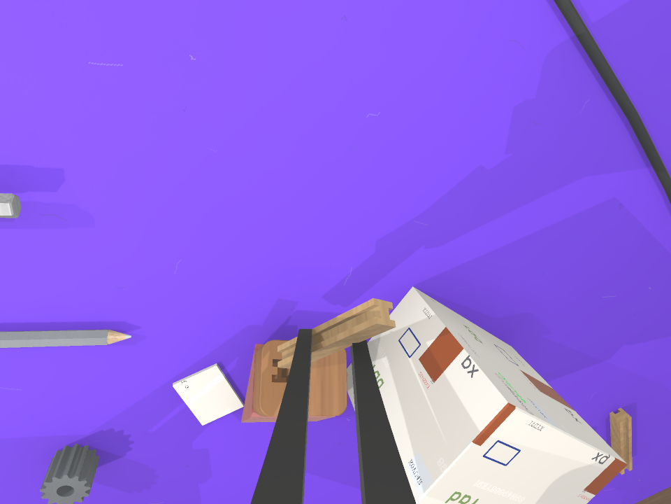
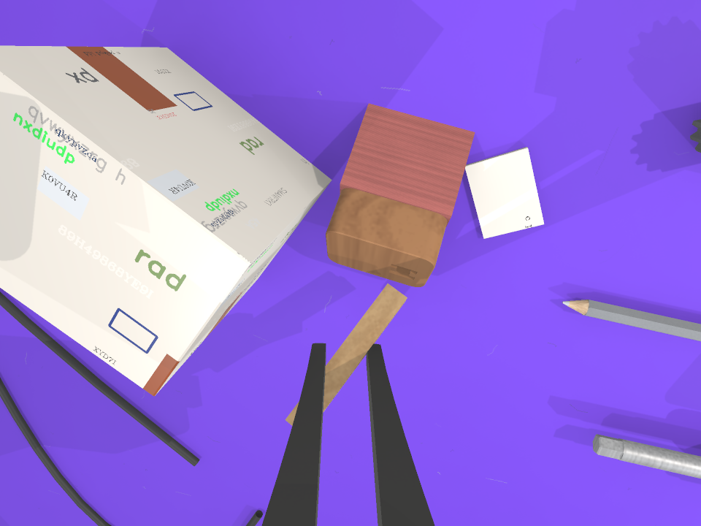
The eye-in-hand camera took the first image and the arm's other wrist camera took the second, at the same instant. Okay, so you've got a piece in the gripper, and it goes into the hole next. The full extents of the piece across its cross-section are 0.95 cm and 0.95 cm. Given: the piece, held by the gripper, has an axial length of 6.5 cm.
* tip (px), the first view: (286, 357)
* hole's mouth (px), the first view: (283, 370)
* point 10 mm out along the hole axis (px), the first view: (288, 368)
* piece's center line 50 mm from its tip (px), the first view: (357, 325)
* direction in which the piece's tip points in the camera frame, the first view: [-0.62, 0.41, 0.67]
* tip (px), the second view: (397, 292)
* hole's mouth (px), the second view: (402, 272)
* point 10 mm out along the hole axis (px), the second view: (395, 295)
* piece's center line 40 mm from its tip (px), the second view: (336, 373)
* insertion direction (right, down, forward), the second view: [0.31, -0.90, 0.32]
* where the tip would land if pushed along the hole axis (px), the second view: (401, 276)
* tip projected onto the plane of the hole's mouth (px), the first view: (283, 359)
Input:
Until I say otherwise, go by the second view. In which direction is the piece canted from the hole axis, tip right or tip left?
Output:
right
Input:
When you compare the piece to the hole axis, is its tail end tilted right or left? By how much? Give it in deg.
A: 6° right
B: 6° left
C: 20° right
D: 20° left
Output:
D
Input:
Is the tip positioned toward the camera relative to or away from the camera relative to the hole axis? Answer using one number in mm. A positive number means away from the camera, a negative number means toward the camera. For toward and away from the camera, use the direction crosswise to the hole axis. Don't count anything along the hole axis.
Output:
+5.1
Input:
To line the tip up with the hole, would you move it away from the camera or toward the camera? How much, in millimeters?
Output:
toward, 5.1 mm
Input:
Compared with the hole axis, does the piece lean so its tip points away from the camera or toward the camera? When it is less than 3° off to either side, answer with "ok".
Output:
toward
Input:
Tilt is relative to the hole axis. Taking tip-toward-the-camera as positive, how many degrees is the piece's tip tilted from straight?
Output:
9 degrees
